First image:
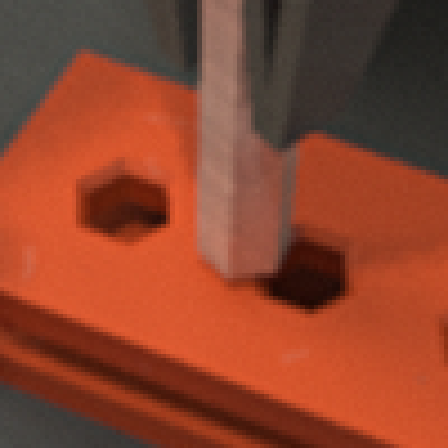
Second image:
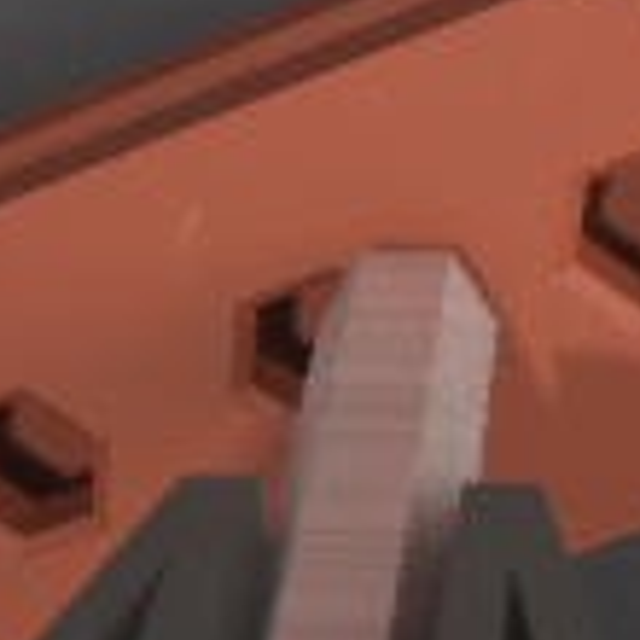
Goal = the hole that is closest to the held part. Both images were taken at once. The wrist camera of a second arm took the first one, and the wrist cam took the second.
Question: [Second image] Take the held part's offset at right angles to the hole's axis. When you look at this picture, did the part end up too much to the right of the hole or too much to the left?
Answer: right
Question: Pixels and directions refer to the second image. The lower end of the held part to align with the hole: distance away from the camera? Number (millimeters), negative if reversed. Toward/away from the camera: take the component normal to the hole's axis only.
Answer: 5.0
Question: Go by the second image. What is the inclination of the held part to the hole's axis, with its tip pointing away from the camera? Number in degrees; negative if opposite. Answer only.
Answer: -2
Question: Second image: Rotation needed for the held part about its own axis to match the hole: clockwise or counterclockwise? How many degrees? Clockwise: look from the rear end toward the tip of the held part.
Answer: 23° counterclockwise
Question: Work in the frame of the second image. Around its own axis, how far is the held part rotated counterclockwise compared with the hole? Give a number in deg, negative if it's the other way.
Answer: -23
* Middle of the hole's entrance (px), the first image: [307, 268]
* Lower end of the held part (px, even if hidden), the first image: [243, 246]
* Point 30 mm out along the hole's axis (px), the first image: [316, 52]
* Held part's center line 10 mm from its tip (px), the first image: [247, 179]
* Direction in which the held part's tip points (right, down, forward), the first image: [-0.05, 0.57, 0.82]
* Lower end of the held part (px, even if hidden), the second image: [410, 316]
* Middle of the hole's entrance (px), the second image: [325, 364]
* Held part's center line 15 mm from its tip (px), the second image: [382, 460]
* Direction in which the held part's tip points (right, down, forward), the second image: [-0.06, -0.42, 0.91]
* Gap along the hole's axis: 2.0 mm
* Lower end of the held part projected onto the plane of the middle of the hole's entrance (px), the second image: [413, 300]
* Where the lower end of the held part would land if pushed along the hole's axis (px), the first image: [243, 258]
